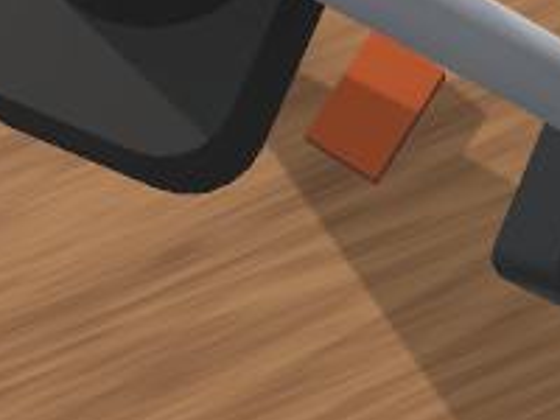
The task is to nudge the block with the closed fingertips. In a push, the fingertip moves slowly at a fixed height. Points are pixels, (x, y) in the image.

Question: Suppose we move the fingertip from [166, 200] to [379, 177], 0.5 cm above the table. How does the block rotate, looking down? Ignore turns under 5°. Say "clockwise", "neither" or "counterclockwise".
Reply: counterclockwise
